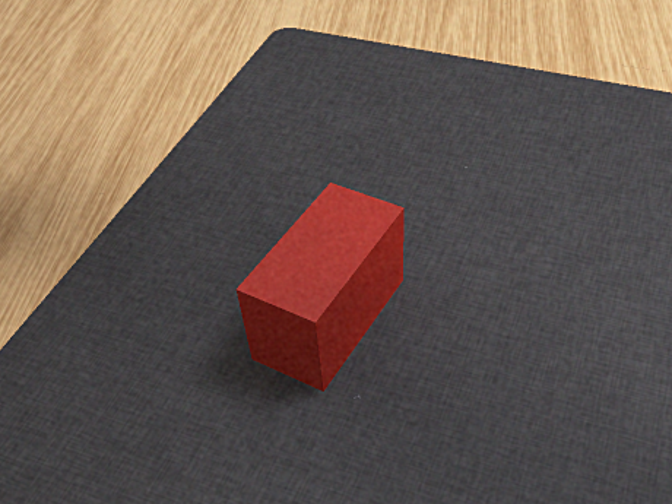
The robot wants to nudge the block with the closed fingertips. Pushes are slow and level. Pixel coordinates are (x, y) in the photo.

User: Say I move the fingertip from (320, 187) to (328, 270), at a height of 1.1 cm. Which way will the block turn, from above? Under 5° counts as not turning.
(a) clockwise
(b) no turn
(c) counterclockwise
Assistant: a
